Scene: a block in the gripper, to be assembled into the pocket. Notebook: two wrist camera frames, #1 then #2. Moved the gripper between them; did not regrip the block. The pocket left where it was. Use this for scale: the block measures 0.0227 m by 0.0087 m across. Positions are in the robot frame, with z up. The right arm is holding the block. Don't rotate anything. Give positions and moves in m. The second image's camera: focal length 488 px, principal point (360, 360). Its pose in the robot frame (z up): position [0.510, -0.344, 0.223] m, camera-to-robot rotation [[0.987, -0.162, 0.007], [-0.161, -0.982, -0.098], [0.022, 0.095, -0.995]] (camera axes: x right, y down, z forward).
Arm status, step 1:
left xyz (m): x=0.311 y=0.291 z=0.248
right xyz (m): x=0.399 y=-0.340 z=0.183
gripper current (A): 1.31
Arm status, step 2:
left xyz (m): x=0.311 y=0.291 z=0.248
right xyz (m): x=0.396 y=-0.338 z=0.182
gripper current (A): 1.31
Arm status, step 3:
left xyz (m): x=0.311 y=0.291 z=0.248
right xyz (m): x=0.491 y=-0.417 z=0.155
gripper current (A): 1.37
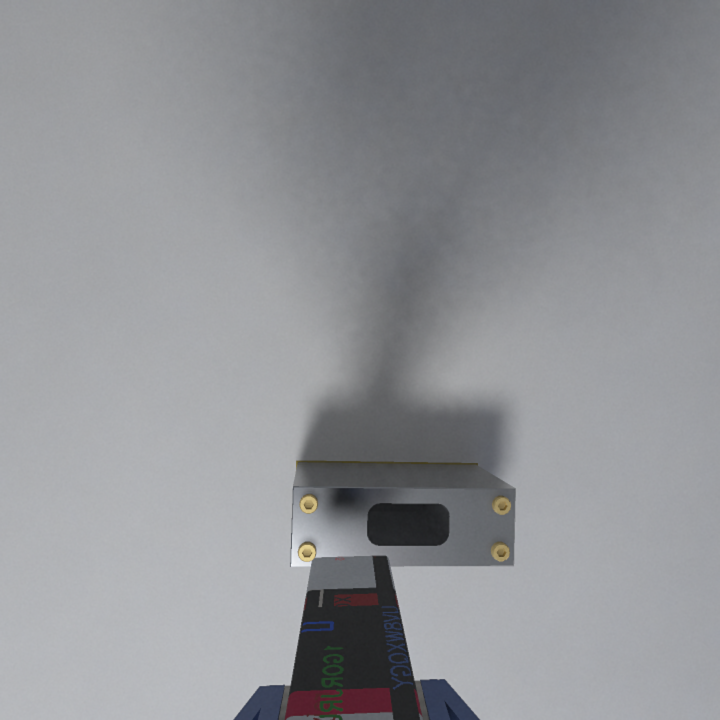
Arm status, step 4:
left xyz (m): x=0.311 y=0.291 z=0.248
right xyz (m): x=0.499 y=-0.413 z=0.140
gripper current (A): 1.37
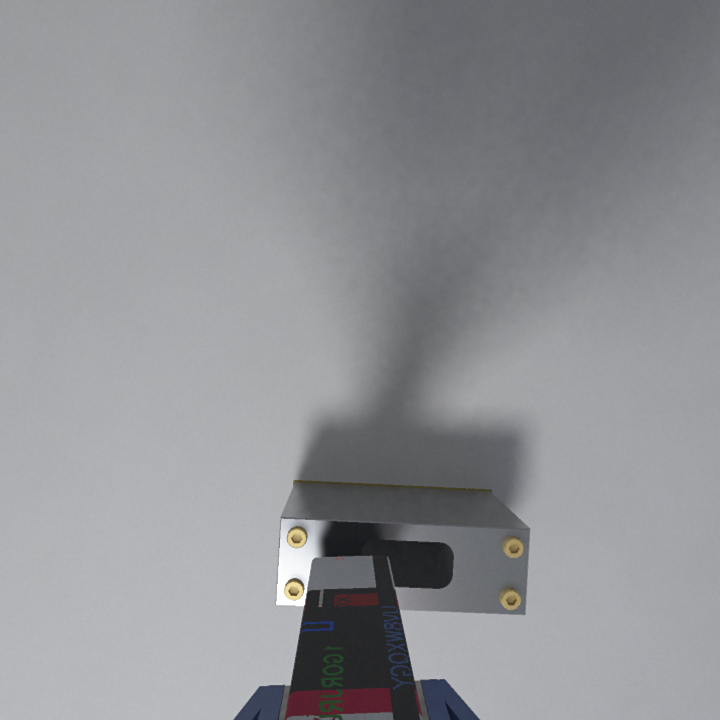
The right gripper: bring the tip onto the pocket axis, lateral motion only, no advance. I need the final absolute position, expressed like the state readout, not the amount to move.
x=0.516 y=-0.417 z=0.140

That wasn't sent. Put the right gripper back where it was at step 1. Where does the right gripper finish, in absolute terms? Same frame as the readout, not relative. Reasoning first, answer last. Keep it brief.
Now at x=0.499 y=-0.413 z=0.140
Move by x=-0.100 y=0.073 z=0.043
x: 0.499 - 0.100 = 0.399
y: -0.413 + 0.073 = -0.340
z: 0.140 + 0.043 = 0.183
So: x=0.399 y=-0.340 z=0.183

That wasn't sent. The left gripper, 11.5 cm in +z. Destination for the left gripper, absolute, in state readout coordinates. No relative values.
x=0.311 y=0.291 z=0.363
